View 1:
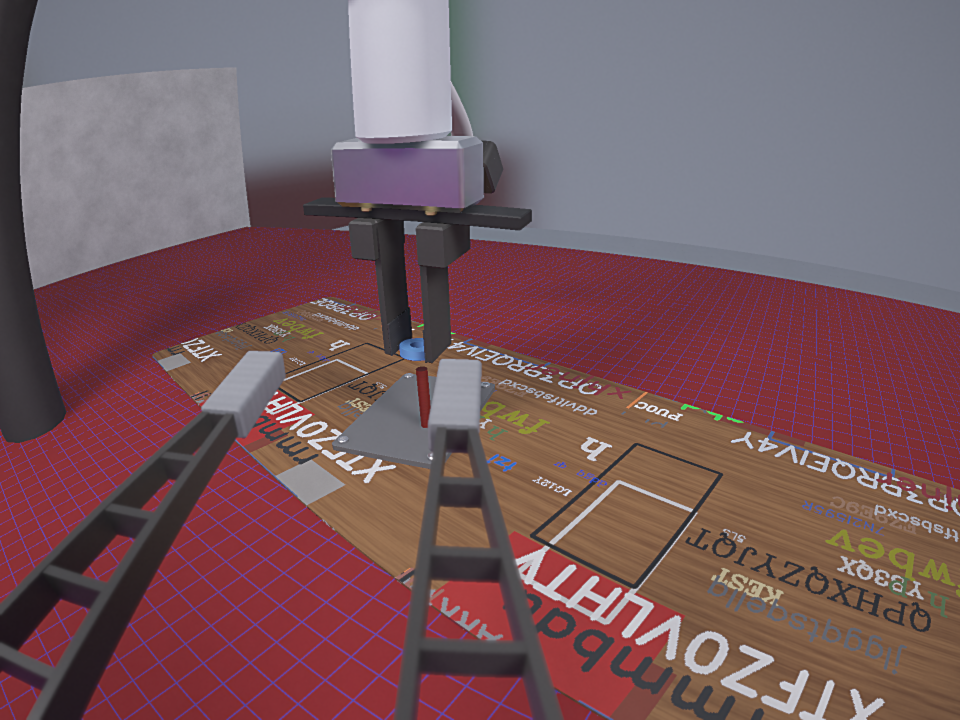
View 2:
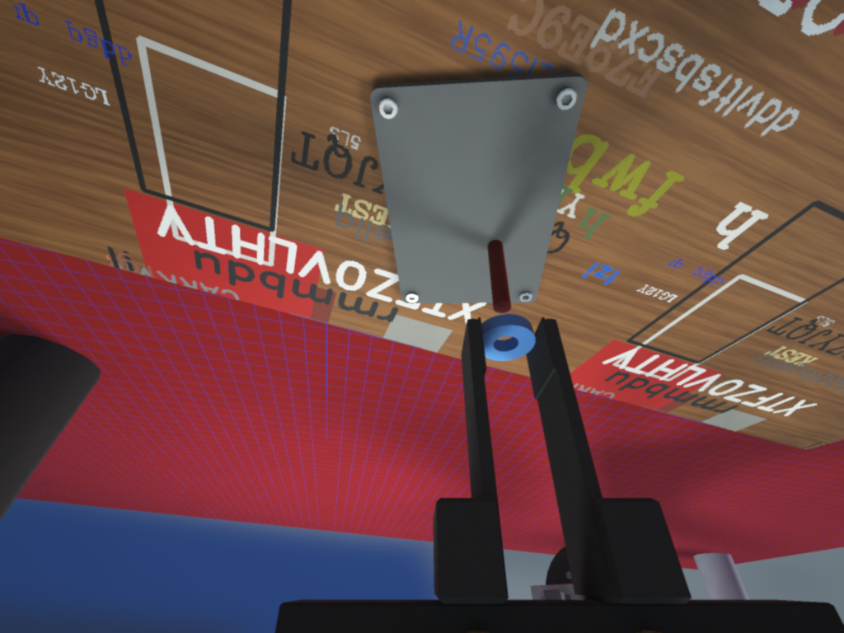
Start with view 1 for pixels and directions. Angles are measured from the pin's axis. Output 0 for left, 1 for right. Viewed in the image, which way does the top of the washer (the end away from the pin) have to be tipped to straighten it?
0
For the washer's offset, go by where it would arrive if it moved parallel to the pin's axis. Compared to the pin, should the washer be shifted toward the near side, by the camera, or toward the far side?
Toward the far side, 2 mm.
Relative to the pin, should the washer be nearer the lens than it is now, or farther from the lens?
Farther
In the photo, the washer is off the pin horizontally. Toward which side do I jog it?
The right side
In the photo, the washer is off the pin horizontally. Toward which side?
The left side
